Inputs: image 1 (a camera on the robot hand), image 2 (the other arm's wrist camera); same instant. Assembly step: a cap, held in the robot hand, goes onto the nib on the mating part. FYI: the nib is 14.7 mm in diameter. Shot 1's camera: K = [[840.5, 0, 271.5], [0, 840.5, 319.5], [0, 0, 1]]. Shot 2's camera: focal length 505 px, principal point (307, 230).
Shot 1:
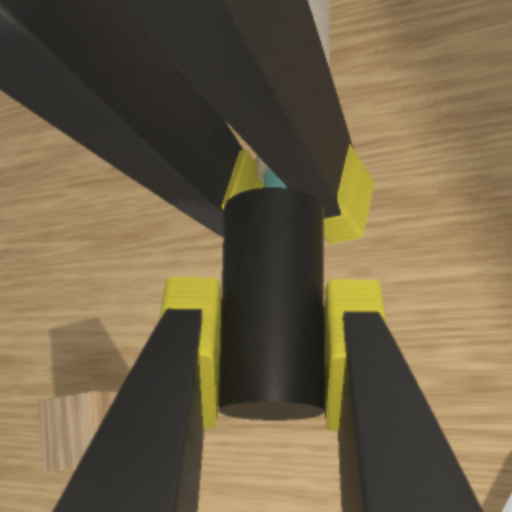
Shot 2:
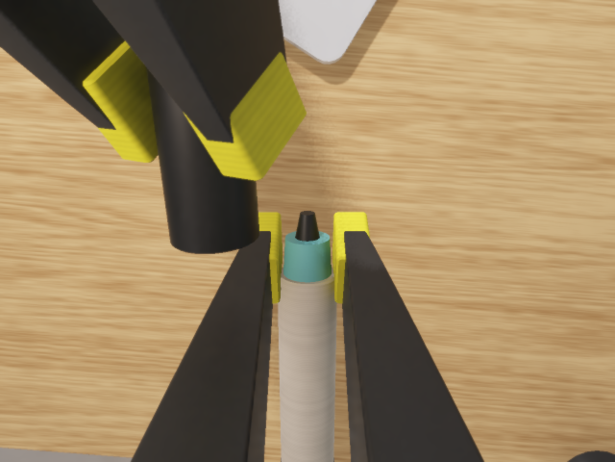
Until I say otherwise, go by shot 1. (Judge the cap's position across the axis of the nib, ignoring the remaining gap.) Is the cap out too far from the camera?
No
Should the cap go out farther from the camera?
Yes
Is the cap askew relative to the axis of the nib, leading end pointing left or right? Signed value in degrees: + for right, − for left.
0
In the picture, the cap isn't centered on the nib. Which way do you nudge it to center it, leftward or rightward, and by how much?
Rightward, 4 mm
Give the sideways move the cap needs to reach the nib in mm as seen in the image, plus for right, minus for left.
+4 mm
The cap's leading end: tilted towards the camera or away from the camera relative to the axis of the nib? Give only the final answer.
Away
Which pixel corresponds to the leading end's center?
(273, 207)
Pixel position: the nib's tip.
(292, 249)
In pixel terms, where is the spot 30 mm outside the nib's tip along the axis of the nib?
(290, 371)
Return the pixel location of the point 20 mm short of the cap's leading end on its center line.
(272, 307)
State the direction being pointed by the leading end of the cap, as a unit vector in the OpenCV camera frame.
[0.01, -0.96, 0.28]
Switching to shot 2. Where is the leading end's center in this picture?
(215, 237)
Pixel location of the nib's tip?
(307, 212)
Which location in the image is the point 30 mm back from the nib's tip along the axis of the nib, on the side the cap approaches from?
(307, 106)
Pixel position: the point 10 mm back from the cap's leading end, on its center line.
(211, 192)
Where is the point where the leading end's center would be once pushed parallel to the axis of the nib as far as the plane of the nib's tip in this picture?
(217, 262)
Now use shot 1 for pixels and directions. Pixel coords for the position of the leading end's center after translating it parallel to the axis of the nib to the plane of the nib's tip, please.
(274, 179)
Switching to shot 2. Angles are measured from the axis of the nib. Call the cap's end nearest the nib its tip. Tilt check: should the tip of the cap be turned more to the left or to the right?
left
